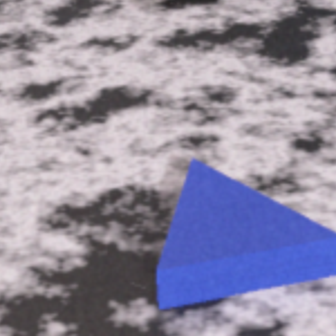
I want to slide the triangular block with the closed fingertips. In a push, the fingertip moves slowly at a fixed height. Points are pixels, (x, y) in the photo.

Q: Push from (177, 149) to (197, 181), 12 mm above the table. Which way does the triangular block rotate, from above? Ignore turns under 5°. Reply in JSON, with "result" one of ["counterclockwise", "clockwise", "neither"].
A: {"result": "neither"}
